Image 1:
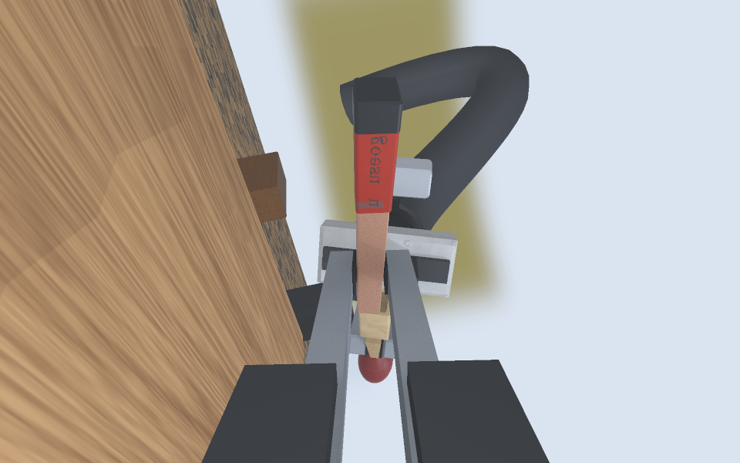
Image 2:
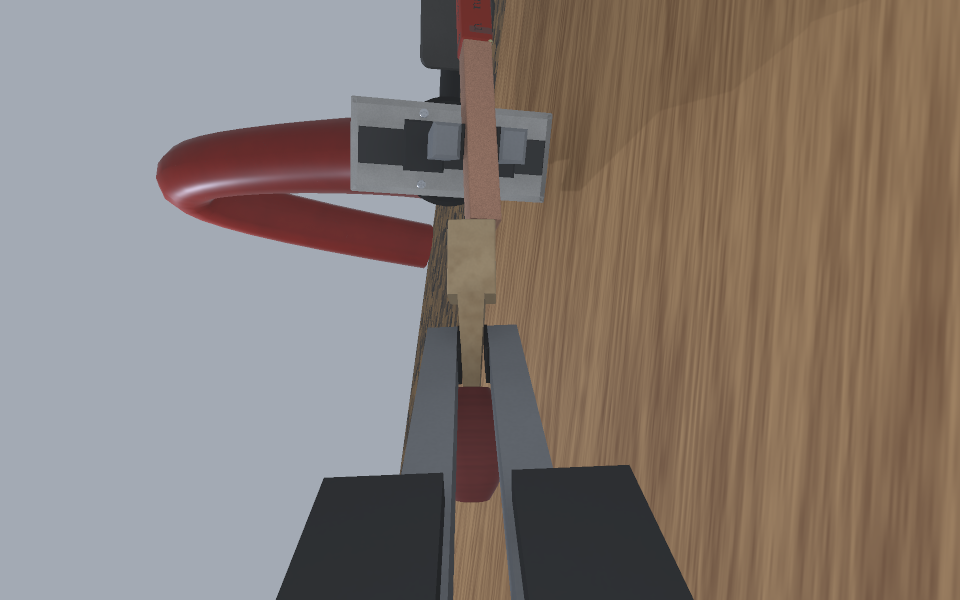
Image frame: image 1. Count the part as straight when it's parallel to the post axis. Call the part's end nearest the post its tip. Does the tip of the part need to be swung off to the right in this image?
Yes.
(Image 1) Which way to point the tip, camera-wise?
Toward the camera.
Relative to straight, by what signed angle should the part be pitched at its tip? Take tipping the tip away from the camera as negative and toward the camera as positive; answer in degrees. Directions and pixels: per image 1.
+3°
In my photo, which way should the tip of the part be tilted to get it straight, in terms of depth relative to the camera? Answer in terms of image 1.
Toward the camera
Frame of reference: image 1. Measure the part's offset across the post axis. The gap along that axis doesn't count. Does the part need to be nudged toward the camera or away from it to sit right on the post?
Toward it
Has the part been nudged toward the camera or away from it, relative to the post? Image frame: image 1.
Away from it
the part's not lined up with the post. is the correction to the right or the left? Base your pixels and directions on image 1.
to the left
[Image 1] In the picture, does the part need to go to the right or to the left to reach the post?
It needs to go to the left.
